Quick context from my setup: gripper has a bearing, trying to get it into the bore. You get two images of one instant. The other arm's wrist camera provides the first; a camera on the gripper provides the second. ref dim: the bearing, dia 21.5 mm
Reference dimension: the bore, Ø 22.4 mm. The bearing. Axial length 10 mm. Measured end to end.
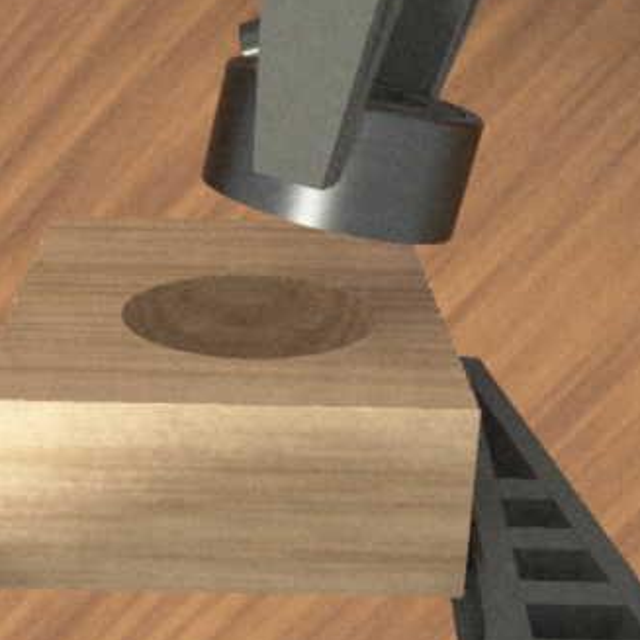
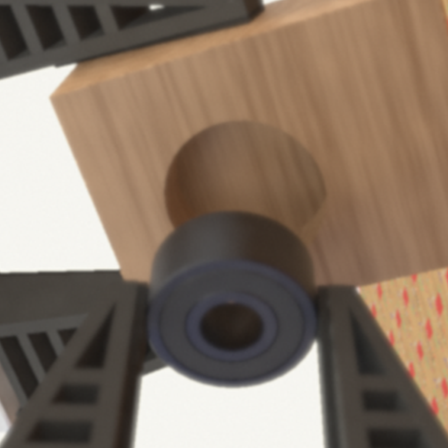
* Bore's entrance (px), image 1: (248, 313)
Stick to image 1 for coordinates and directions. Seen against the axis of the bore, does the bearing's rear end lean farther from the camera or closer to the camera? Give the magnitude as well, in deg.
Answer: Farther, 4 degrees
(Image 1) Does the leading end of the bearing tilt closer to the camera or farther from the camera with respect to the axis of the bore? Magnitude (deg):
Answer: Closer, 4 degrees
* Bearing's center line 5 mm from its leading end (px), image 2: (232, 302)
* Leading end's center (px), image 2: (232, 278)
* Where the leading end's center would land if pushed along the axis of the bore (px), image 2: (242, 243)
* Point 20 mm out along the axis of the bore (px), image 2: (224, 266)
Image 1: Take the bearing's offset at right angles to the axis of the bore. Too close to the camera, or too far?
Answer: Too close.
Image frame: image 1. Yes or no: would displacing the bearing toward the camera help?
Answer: No
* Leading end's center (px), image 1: (326, 204)
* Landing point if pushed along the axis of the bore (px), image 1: (321, 323)
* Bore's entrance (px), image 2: (244, 198)
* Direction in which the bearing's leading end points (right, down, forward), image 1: [-0.22, 0.92, 0.33]
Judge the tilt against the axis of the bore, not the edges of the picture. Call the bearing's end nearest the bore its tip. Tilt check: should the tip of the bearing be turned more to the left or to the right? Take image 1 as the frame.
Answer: right
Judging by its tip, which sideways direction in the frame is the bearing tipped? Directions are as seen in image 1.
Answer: Left
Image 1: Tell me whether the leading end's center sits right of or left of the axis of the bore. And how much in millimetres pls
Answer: Right, 6 mm
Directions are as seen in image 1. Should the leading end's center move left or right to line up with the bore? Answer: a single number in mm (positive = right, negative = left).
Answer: -6
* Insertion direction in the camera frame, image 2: [0.15, -0.49, 0.86]
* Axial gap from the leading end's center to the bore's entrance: 11 mm
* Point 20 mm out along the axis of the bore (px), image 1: (254, 83)
